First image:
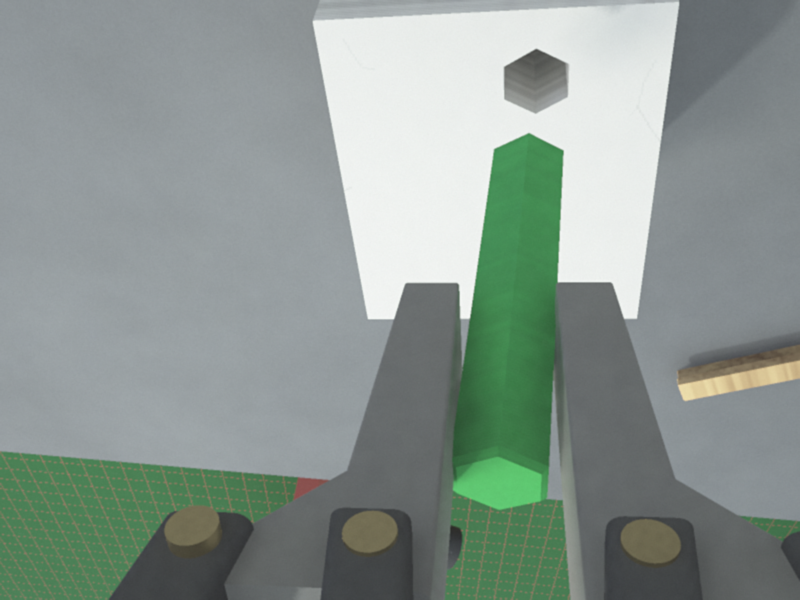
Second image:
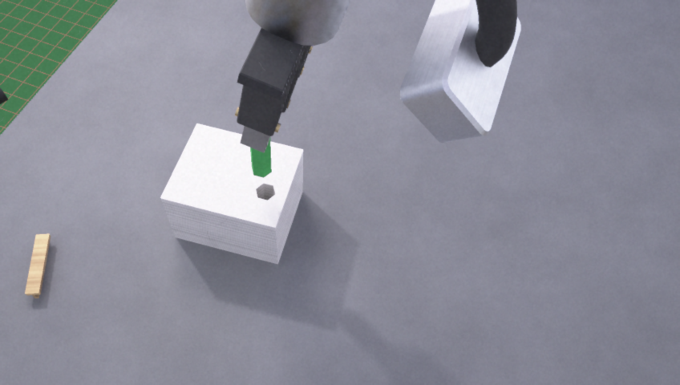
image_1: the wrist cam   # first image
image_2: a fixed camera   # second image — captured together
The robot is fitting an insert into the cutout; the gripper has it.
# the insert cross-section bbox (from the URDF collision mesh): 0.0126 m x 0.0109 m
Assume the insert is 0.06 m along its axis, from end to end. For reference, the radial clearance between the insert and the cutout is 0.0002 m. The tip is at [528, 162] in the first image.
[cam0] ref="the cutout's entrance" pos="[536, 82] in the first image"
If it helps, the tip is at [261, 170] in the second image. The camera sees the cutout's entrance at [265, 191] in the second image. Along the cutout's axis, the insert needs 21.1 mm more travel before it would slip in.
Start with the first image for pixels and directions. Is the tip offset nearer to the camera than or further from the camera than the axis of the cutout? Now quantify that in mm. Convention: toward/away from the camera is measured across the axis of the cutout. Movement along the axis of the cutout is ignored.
Further, 1.9 mm
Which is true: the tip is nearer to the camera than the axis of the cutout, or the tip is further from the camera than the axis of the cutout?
Further
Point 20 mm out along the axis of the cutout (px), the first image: [538, 148]
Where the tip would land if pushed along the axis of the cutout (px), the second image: [263, 188]
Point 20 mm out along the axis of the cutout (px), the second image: [264, 174]
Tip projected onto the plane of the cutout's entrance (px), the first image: [527, 92]
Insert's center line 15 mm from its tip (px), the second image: [260, 154]
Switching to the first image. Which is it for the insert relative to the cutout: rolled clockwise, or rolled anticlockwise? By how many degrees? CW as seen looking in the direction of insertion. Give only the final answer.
Clockwise, 0.7°
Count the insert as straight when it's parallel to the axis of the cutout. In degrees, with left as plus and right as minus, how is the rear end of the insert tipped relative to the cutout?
+3.8°
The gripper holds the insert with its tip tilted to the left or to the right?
The tip is tilted to the right.
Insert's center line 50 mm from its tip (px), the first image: [505, 412]
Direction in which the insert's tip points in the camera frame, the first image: [0.16, -0.71, 0.69]
